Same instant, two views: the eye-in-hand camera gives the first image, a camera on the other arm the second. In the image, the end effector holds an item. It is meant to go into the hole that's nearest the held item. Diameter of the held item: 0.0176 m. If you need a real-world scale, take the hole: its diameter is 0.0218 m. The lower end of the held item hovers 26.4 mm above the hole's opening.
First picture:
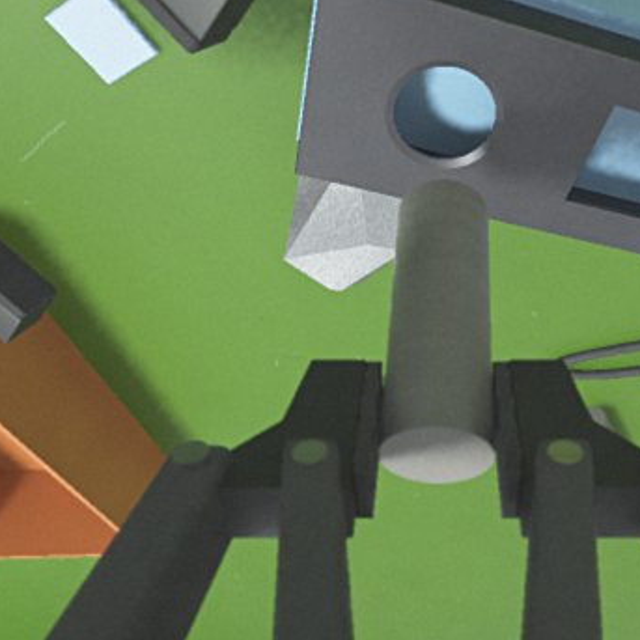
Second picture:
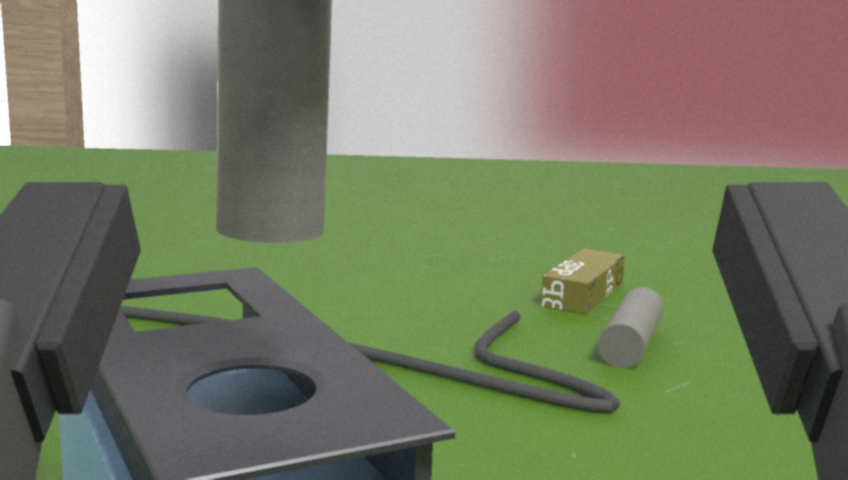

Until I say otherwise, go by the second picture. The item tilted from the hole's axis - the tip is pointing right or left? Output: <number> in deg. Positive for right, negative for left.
-1

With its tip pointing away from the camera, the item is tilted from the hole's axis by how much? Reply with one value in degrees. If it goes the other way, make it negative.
0

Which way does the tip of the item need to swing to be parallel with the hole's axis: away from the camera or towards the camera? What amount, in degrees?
0 degrees

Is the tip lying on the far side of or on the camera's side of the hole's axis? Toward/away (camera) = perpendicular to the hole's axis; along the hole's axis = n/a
far side

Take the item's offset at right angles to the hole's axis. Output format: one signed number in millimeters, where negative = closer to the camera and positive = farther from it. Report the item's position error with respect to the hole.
2.1
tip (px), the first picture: [443, 216]
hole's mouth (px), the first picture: [444, 118]
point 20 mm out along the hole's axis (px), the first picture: [443, 178]
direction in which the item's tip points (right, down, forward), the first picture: [0.02, -0.84, 0.55]
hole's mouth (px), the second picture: [252, 384]
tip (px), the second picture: [270, 229]
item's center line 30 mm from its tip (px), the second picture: [274, 44]
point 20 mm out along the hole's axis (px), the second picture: [251, 270]
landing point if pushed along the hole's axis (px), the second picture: [271, 378]
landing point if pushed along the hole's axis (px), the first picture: [444, 134]
